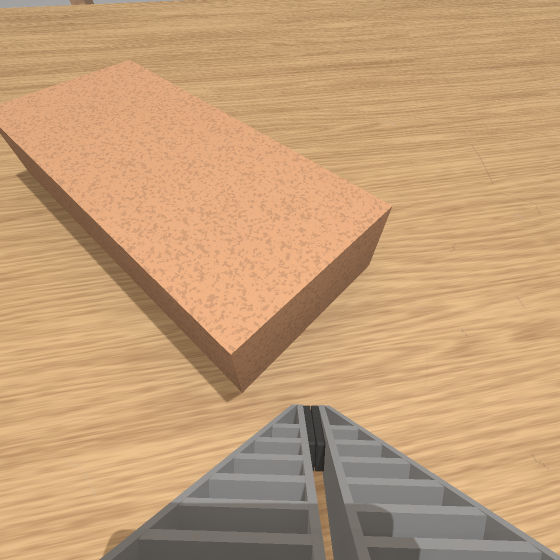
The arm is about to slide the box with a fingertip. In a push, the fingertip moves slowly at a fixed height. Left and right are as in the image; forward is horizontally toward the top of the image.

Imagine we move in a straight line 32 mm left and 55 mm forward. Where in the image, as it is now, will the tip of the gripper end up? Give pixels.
[225, 272]

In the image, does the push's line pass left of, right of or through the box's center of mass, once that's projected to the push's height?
Through it

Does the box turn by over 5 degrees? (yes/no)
no

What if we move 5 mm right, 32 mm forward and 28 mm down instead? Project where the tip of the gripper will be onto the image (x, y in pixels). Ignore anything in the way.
[310, 352]

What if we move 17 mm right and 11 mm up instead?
[374, 409]

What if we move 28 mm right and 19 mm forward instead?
[388, 359]

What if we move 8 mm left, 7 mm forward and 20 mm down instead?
[283, 410]

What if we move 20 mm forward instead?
[306, 355]

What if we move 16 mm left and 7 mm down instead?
[259, 421]

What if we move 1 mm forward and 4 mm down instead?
[309, 417]
